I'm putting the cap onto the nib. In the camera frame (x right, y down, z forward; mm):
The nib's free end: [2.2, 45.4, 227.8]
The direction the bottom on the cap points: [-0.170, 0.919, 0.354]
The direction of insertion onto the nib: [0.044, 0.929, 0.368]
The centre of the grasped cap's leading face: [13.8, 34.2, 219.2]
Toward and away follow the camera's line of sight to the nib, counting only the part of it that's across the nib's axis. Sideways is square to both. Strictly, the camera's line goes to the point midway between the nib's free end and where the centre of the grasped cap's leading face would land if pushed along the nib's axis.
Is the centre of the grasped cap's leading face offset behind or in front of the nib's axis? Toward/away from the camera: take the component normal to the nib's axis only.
In front
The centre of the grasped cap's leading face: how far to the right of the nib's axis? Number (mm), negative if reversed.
12.2
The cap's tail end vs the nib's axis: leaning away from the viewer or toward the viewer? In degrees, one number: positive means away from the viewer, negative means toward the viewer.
1
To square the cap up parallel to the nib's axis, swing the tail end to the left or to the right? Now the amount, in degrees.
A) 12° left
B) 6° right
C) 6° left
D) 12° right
A
